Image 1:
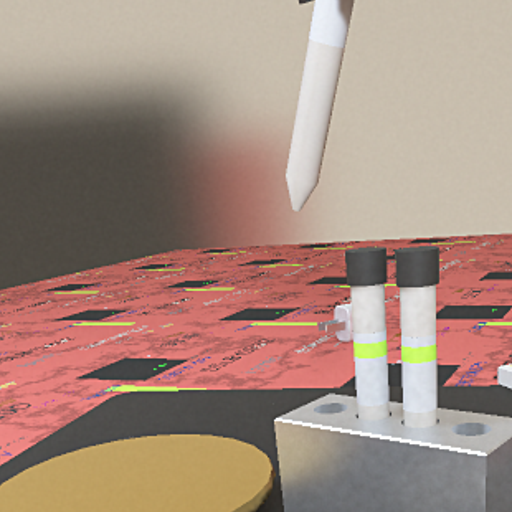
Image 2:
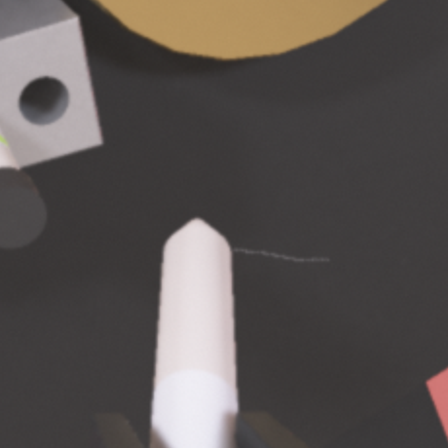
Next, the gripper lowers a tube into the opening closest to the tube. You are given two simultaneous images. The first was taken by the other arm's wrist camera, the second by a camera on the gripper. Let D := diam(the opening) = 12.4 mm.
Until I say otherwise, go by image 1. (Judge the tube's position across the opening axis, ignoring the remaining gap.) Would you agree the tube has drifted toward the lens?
No

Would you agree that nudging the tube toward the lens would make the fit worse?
No

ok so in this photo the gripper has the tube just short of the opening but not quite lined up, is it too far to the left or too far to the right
too far to the left

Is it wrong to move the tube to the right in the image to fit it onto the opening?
No

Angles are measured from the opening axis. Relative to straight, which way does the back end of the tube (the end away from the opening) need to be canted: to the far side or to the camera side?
Far side

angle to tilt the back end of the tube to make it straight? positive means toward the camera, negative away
-13°

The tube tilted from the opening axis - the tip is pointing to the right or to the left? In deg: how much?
Left, 16°

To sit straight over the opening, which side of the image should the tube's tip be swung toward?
Right

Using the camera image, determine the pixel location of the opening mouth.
(330, 408)

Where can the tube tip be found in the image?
(296, 209)

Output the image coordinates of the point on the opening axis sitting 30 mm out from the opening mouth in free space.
(324, 324)

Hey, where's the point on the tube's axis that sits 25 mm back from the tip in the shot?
(311, 128)

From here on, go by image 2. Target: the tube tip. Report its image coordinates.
(197, 225)

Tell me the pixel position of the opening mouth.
(43, 101)

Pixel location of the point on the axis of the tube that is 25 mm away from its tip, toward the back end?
(196, 305)

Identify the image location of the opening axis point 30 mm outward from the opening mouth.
(75, 145)

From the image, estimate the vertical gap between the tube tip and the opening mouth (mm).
66 mm

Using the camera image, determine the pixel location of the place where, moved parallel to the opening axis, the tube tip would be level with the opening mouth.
(97, 106)

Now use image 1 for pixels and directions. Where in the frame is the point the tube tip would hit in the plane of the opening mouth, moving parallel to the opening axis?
(312, 400)

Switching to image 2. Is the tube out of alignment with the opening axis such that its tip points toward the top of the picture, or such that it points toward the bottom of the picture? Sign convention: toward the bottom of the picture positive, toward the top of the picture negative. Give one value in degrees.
-5
